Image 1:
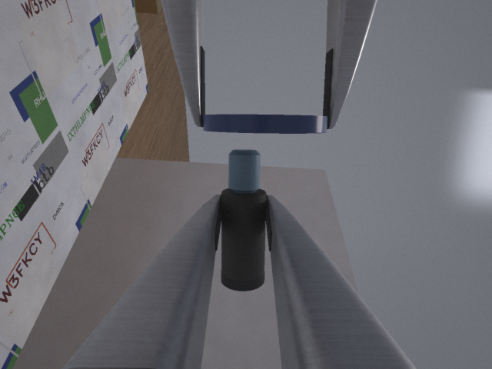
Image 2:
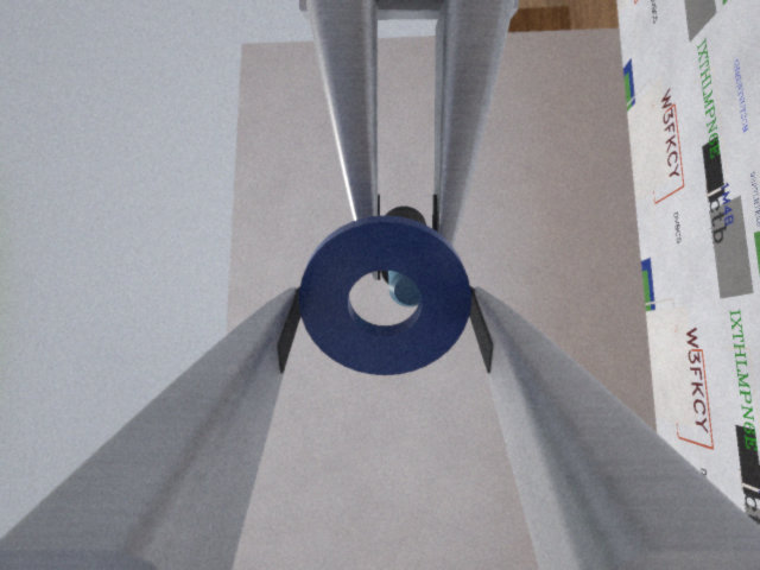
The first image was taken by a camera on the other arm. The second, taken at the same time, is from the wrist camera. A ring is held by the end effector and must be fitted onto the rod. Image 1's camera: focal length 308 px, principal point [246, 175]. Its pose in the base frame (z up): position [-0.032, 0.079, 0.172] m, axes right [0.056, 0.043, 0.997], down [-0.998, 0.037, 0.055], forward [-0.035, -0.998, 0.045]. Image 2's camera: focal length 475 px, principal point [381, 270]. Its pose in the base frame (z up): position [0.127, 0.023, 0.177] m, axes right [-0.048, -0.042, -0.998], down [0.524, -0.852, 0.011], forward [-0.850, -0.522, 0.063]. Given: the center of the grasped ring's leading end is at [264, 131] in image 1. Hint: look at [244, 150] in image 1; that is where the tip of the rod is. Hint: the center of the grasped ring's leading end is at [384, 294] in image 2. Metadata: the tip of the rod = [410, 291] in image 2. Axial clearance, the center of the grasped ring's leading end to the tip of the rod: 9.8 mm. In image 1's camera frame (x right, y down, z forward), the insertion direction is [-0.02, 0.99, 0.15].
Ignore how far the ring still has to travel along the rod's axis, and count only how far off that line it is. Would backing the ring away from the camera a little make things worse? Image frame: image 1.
No
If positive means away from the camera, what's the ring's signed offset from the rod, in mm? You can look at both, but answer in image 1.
-3.3 mm
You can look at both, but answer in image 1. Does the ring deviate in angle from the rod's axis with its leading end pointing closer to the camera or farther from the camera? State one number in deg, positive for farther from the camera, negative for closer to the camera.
1
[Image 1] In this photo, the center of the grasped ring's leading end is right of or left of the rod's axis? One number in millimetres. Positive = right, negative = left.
9.8
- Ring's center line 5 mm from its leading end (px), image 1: [264, 121]
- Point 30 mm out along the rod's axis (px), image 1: [245, 90]
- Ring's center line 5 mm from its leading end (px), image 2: [384, 301]
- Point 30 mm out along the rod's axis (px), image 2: [414, 333]
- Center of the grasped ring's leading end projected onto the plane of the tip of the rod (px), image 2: [384, 282]
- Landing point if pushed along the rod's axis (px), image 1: [263, 151]
